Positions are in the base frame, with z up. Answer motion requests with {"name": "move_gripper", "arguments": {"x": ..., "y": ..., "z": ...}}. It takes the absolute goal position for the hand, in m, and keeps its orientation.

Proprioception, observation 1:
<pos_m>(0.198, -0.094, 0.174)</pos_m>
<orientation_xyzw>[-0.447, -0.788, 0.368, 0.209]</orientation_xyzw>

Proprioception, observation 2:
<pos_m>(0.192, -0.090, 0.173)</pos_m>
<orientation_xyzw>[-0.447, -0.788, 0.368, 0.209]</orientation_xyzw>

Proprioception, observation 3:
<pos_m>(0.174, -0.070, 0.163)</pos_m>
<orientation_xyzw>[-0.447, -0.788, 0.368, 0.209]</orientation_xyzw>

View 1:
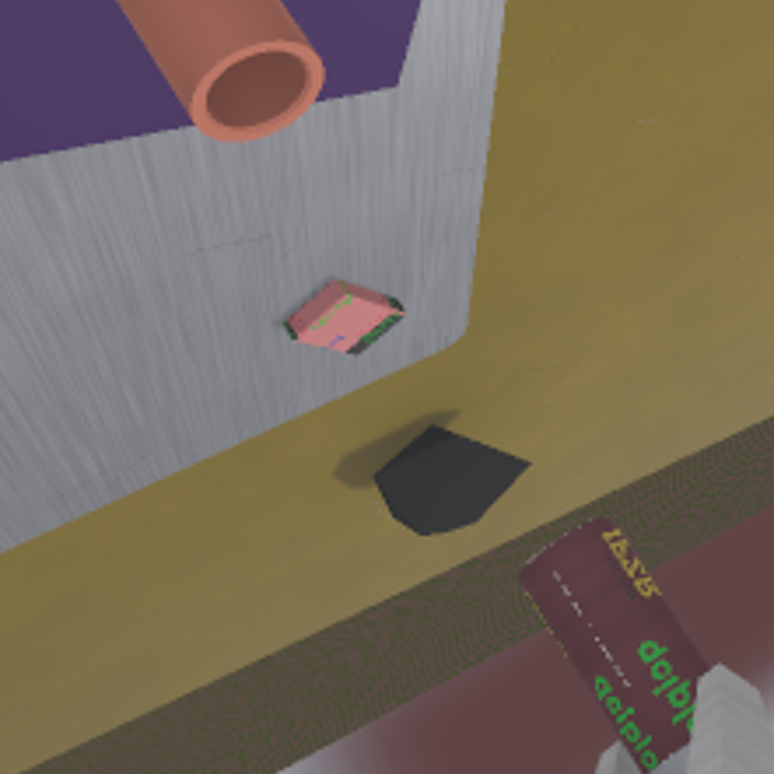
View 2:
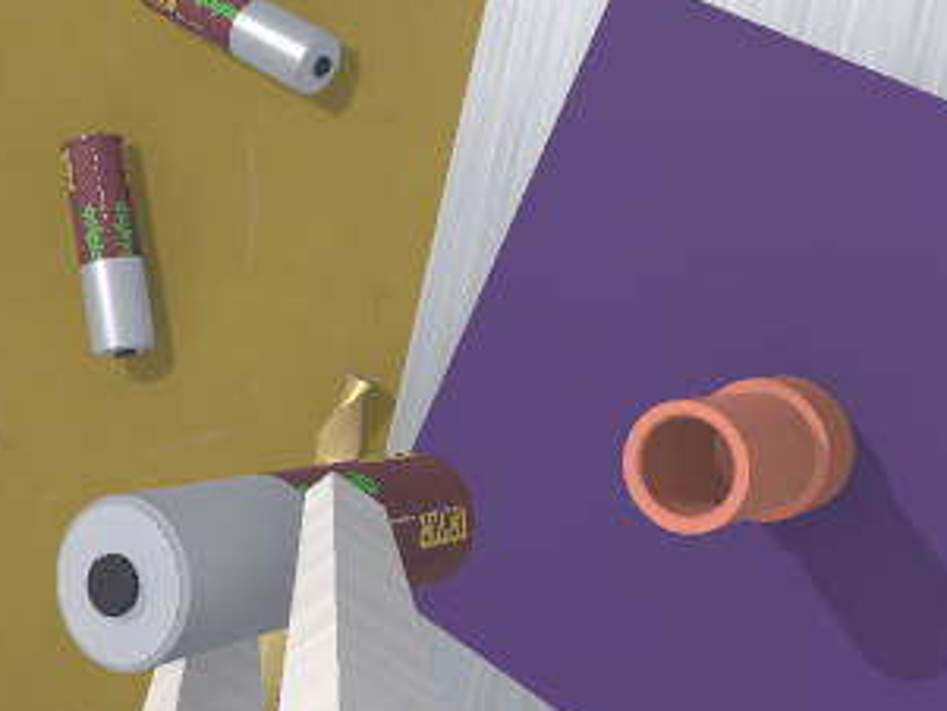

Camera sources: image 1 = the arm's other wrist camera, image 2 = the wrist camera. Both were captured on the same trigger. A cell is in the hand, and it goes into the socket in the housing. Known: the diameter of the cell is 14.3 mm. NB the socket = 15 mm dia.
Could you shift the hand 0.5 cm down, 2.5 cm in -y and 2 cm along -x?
{"name": "move_gripper", "arguments": {"x": 0.154, "y": -0.095, "z": 0.158}}
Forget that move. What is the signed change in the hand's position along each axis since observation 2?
(-0.018, 0.020, -0.010)
